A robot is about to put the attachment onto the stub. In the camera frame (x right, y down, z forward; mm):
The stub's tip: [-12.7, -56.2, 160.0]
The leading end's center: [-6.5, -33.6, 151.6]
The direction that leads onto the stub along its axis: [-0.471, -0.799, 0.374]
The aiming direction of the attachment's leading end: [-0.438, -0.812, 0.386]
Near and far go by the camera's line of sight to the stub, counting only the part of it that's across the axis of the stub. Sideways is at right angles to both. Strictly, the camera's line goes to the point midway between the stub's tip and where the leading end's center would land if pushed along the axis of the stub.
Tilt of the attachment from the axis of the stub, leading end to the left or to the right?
Right

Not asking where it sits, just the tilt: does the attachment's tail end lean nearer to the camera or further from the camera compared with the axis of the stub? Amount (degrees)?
Nearer, 1°

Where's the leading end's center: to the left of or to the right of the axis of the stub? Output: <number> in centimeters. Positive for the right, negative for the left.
-0.62
